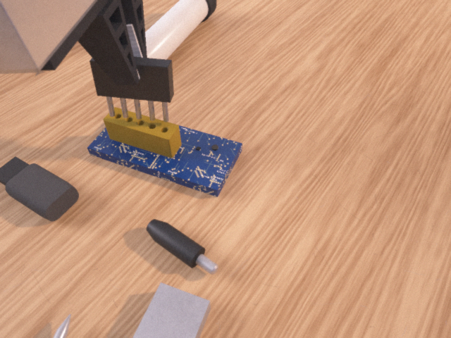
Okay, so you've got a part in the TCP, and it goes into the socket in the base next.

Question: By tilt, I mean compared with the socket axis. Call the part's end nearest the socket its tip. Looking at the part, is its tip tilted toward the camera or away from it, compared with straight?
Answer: toward

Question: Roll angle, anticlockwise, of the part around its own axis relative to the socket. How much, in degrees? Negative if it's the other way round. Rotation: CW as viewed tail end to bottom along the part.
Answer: 16.0

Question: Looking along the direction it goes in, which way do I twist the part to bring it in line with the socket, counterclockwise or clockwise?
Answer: Twist it 16.0° clockwise.

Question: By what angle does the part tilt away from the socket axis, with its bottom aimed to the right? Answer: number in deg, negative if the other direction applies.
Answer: -5.4

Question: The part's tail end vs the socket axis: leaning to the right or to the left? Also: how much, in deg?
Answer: 5.4° right

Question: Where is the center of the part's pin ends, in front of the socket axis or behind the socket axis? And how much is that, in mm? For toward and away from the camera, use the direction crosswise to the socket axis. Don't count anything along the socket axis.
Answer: 0.3 mm behind
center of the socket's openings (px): (140,122)
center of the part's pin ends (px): (139,117)
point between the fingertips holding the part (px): (132,73)
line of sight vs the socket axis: 49.1°
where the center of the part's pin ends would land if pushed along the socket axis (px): (140,122)
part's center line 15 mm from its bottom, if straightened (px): (133,97)
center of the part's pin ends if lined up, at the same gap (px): (139,118)
